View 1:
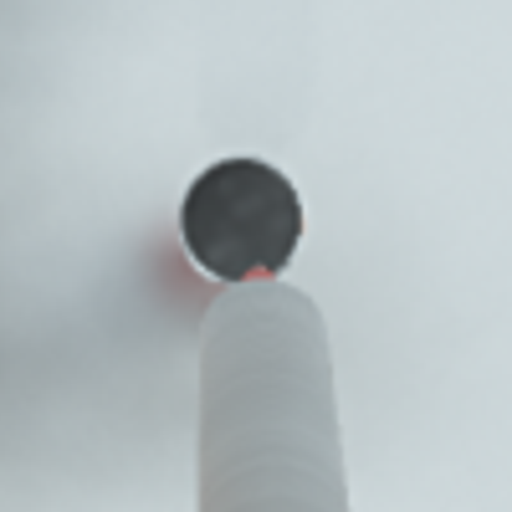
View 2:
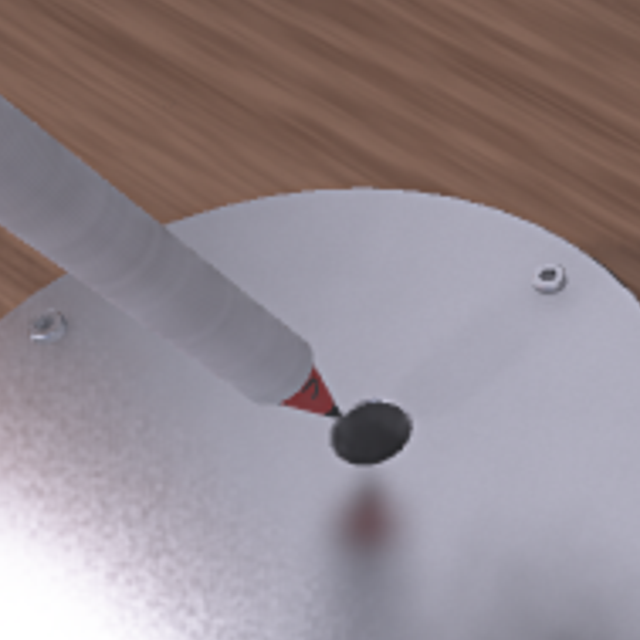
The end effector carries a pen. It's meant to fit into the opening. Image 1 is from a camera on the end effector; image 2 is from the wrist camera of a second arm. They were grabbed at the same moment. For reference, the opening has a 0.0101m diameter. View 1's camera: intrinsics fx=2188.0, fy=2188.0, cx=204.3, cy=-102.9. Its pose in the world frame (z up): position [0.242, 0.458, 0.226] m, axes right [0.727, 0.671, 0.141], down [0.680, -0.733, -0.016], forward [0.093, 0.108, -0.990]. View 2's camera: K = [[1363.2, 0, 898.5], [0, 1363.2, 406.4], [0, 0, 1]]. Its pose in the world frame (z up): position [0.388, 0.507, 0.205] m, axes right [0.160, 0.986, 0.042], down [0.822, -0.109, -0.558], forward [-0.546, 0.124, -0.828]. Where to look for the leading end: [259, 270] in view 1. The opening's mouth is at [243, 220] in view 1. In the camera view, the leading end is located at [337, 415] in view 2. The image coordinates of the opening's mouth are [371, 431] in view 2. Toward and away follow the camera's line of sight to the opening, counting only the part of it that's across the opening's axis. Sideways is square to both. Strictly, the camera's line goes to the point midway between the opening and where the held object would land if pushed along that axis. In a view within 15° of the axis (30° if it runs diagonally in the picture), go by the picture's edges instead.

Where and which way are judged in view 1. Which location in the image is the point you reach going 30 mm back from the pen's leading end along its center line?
[270, 456]

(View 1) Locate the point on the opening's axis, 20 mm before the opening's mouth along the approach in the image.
[286, 256]

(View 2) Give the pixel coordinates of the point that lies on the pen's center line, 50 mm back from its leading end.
[37, 189]

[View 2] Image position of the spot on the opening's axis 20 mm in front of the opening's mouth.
[325, 342]

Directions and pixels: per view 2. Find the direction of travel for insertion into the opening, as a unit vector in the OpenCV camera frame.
[-0.04, 0.56, 0.83]

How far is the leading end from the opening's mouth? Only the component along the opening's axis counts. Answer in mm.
7.4 mm

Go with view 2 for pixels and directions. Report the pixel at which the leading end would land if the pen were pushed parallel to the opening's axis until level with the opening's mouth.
[354, 445]

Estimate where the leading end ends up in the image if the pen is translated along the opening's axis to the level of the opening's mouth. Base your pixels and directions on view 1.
[244, 256]

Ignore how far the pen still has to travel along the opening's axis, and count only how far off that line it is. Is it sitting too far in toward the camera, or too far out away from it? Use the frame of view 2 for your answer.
Too far in toward the camera

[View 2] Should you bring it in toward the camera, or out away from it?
Out away from it

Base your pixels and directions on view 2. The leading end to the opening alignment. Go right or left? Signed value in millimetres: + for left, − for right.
-2.7

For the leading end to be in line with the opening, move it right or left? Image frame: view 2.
right

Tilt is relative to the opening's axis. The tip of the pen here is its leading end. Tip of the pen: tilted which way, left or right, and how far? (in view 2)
16.6° to the right
